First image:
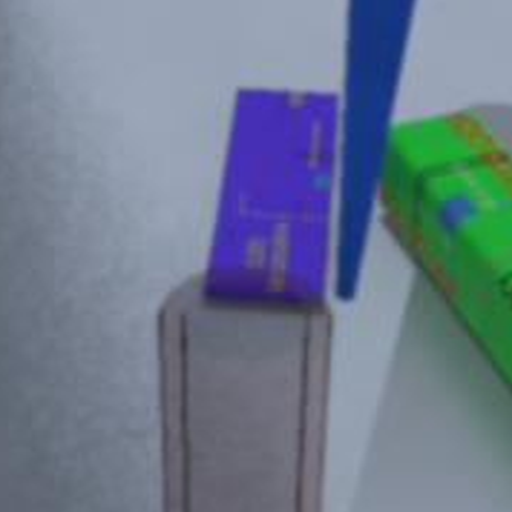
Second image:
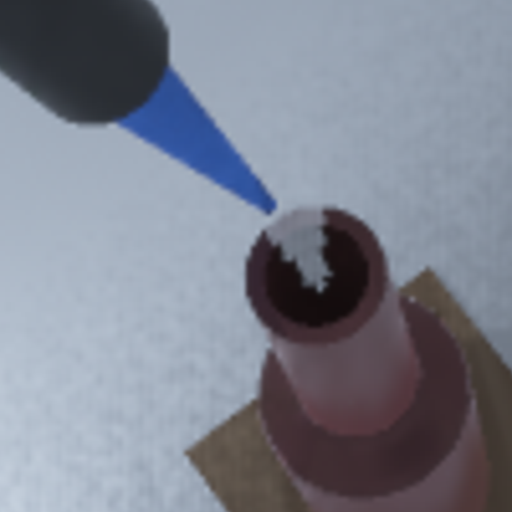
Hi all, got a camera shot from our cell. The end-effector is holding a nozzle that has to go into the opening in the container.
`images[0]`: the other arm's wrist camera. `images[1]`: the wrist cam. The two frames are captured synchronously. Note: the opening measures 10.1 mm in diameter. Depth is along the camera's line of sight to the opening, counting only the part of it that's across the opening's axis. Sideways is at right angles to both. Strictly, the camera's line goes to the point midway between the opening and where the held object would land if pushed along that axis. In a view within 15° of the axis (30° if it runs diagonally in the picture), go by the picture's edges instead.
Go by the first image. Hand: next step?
Swing the nozzle's tail end 3° to the left and 9° nearer to the camera, pivoting on its leading end. Move the nozzle 7.8 mm to the left and 1.9 mm nearer to the camera. Then slide it straight in.
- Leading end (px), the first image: (344, 296)
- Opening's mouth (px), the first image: (245, 319)
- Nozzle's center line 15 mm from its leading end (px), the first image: (366, 125)
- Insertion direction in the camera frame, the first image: [-0.02, 0.79, 0.61]
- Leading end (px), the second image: (269, 206)
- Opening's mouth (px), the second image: (316, 275)
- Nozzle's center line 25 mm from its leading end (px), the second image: (189, 134)
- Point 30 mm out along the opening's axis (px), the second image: (282, 192)
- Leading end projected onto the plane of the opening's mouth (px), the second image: (270, 209)
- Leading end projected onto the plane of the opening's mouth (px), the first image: (344, 307)
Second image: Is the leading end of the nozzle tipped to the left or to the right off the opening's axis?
Right
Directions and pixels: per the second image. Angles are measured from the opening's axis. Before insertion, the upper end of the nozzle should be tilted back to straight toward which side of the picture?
Right
